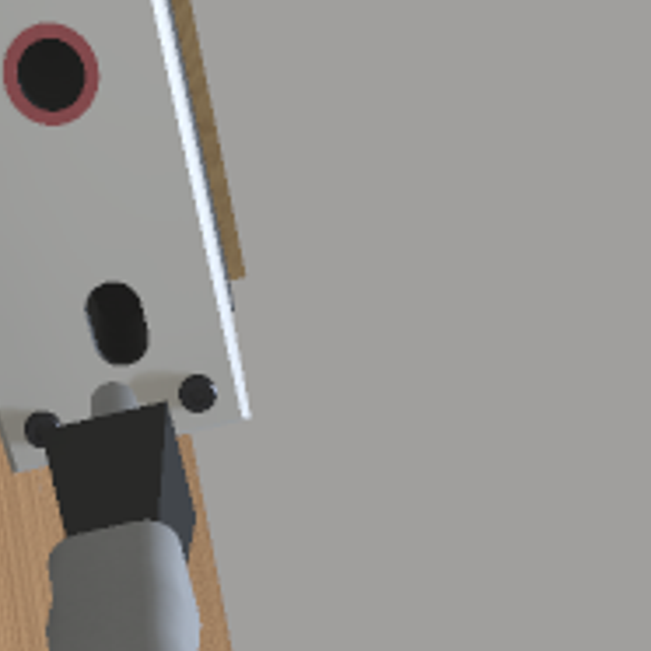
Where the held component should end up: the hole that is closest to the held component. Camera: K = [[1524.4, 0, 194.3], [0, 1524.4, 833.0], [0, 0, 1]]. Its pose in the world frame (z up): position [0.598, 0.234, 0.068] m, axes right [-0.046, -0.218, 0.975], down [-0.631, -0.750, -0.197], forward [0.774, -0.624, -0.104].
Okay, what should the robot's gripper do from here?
It's lined up and straight, so guide it straight in.
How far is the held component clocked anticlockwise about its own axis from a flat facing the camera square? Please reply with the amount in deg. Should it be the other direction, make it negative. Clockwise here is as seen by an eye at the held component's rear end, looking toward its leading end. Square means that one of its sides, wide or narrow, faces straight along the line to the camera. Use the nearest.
12
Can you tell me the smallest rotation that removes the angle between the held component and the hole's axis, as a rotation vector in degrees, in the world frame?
[0, 0, 0]
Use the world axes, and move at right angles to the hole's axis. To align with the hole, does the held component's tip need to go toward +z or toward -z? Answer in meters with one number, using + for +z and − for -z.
0.0004
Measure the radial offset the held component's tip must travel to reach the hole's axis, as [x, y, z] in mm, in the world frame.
[0.0, -0.1, 0.4]
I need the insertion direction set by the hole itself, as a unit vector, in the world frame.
[1.00, 0.05, 0.00]
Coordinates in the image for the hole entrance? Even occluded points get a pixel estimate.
(117, 324)
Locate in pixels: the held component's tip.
(118, 417)
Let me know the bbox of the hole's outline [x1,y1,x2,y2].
[87, 284, 146, 363]
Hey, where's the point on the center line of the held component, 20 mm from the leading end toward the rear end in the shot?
(122, 516)
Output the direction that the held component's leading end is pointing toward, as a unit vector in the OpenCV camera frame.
[-0.06, -0.67, 0.74]
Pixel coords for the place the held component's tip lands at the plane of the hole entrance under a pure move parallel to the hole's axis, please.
(114, 324)
